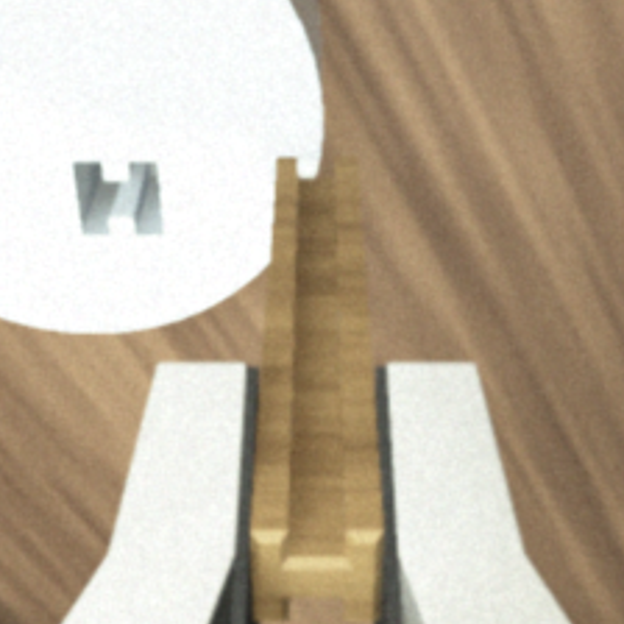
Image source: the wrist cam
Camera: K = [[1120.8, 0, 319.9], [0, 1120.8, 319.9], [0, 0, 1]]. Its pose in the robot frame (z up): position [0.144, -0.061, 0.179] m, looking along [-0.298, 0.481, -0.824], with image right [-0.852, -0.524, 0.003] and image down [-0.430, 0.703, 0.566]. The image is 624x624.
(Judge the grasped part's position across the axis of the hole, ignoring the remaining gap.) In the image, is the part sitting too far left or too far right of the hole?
Right

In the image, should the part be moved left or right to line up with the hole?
Left
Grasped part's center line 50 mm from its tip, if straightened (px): (316, 417)
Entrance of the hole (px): (119, 199)

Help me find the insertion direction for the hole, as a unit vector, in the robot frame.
[0.00, 0.00, -1.00]
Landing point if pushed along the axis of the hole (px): (316, 168)
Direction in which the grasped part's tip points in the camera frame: [0.00, -0.57, 0.82]

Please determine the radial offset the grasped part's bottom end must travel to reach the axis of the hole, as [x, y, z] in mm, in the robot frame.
[22.2, 19.7, 0.0]

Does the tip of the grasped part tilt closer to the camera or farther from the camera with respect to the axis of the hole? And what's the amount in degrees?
0°

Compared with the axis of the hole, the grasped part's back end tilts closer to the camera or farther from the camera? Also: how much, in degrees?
0°

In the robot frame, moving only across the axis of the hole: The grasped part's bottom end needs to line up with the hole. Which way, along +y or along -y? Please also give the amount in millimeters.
+y, 20 mm
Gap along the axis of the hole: 7 mm

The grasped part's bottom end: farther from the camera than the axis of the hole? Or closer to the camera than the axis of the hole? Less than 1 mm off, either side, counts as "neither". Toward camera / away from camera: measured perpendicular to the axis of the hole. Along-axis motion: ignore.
Closer

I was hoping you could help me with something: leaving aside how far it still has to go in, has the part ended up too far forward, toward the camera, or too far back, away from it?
forward
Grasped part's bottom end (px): (316, 190)
